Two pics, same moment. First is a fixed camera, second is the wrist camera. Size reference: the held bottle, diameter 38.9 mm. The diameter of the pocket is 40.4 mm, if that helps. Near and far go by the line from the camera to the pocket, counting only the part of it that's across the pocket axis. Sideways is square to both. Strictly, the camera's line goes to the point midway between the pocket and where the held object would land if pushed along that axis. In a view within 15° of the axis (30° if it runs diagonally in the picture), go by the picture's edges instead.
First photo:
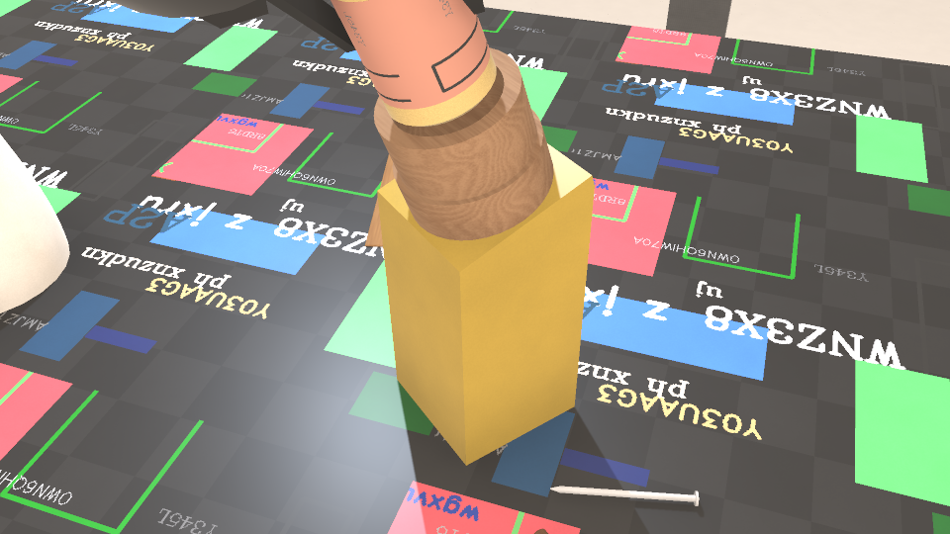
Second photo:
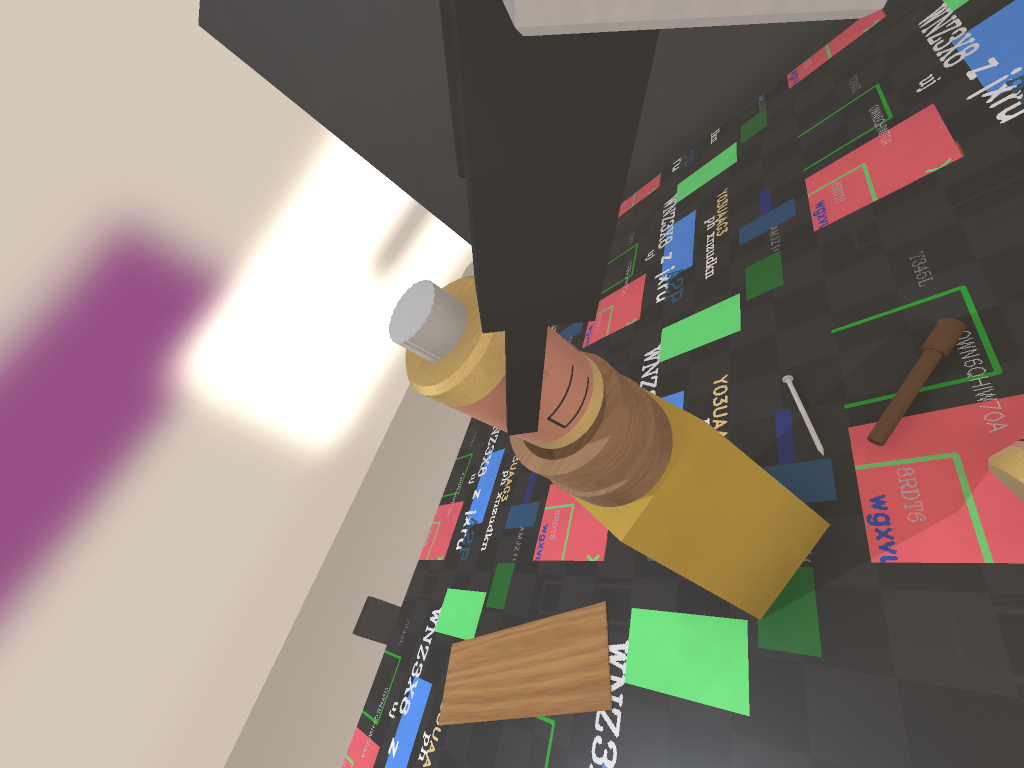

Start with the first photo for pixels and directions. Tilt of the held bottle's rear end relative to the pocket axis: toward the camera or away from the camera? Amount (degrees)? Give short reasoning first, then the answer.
If it were straight, the held bottle would be seen about 54° from end-on
It's seen about 56° from end-on
Its rear end leans 56 - 54 = 2° away from the camera, so its leading end points toward the camera
Final answer: 2° away

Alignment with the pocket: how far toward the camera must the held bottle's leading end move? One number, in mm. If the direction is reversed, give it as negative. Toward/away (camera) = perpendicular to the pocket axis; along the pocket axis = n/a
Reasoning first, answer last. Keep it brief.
The first photo: leading end at (442, 90), pocket at (446, 95)
The second photo: leading end at (561, 401), pocket at (560, 410)
Let g be the gap along the axis, d the offset away from the first photo's camera, and s the offset to the right in the first photo
s ≈ -0.7 mm
In the first photo it looks 1.9 mm out along the axis: 0.81 g + 0.59 d = 1.9
In the second photo it looks -3.2 mm across the axis (down is positive): 0.93 d - 0.37 s = -3.2
Solving: g = 5.1 mm, d = -3.7 mm
Final answer: -3.7

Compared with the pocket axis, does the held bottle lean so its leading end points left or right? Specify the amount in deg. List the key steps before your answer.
Leading end at (442, 90)
30 mm back along its center line: (409, 14)
If it were straight, that would be at (413, 15)
The difference has a component of 3.9 px left
At about 3.26 px/mm, that's 3.9 / 3.26 = 1.2 mm
Its rear end leans asin(1.2 / 30) = 2° that way, so its leading end points right
Final answer: 2° right
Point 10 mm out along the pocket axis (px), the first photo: (437, 72)
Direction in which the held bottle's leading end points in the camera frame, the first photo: [0.31, 0.63, 0.71]
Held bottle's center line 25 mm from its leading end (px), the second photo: (520, 376)
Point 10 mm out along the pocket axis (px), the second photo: (545, 400)
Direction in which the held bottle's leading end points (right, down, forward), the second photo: [0.64, 0.36, 0.68]
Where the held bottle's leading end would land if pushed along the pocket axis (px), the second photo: (568, 405)
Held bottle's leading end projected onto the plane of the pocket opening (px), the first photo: (446, 102)

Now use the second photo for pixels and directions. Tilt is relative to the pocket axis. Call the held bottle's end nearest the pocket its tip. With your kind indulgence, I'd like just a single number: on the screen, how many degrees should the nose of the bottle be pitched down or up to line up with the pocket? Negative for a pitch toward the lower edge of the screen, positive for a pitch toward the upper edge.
-3°

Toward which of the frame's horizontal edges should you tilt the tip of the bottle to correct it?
Toward the bottom edge
